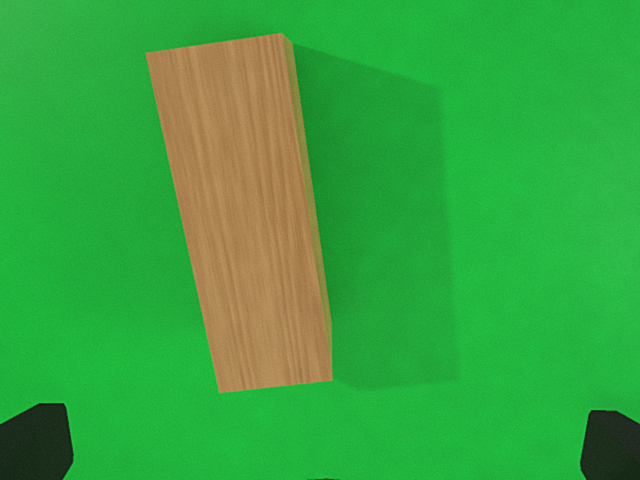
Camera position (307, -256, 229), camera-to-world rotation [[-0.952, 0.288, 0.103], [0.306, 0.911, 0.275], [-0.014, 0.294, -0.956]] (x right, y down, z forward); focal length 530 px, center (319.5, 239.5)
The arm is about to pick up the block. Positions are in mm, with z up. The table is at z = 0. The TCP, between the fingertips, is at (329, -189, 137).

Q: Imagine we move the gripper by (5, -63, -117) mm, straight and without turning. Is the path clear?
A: Yes
